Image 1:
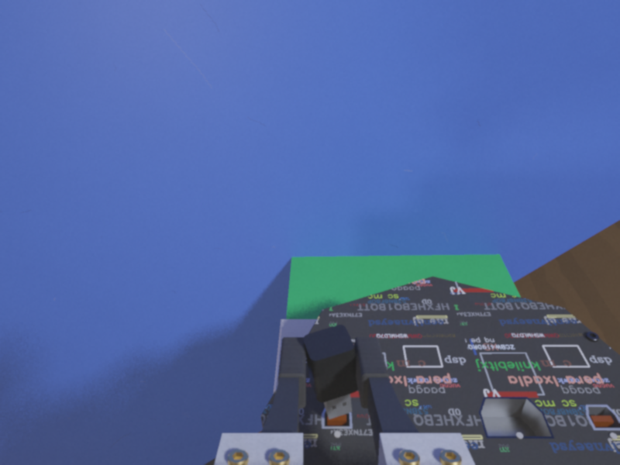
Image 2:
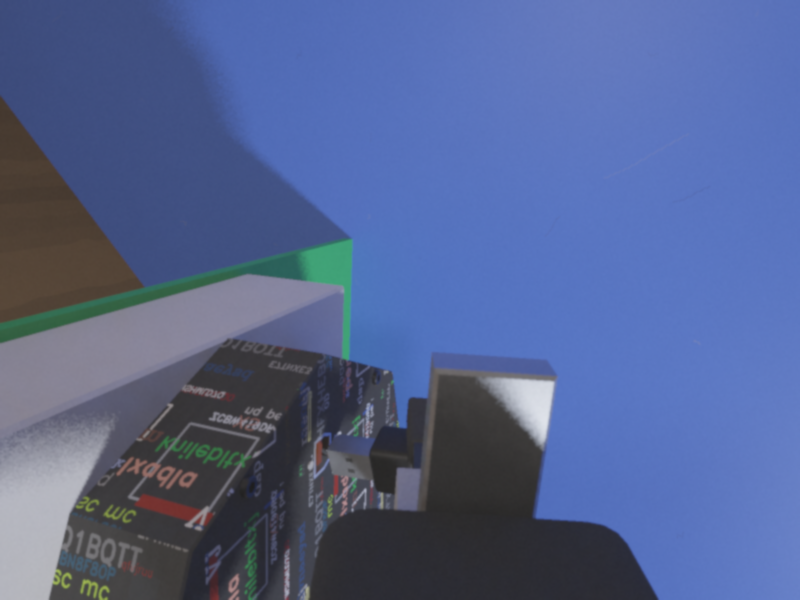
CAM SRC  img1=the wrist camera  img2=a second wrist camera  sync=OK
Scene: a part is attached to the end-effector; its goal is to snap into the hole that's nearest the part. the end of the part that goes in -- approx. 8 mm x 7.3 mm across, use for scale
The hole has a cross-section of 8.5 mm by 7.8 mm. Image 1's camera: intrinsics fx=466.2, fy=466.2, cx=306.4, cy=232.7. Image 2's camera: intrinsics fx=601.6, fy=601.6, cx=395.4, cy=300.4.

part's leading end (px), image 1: (337,406)
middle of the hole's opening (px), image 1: (336,416)
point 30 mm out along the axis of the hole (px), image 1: (336,357)
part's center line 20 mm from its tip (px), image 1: (331,368)
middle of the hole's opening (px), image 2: (322,452)
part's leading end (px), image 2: (334,452)
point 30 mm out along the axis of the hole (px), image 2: (438,478)
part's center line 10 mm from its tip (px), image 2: (371,457)
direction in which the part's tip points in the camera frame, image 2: [-0.94, -0.04, 0.33]
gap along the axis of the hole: 2 mm
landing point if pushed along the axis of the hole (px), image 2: (325,450)
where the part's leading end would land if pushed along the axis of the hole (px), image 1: (337,411)
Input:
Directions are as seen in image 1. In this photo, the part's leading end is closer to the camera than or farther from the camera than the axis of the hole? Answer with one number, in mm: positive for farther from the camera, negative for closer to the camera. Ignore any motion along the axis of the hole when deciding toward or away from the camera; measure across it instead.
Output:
+2
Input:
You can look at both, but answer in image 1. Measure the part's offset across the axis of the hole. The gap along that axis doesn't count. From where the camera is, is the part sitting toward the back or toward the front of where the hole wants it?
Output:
back
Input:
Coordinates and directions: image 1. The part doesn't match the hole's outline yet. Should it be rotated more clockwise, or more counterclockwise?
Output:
It should be rotated more clockwise.
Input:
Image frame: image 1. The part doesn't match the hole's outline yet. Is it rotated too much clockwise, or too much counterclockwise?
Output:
It's rotated too much counterclockwise.
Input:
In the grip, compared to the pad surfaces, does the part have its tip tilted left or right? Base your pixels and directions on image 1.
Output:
right
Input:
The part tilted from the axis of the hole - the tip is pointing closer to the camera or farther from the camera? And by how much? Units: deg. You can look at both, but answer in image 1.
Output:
0°
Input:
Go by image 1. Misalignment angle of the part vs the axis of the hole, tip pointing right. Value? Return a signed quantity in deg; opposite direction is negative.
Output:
+5
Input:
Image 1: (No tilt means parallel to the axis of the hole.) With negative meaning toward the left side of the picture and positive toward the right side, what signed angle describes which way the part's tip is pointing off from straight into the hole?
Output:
+5°
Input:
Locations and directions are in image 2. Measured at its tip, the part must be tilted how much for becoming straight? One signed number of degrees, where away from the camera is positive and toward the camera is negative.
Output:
-2°
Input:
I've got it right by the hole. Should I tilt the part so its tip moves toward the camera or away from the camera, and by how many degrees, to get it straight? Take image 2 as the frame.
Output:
Tip toward the camera, 2°
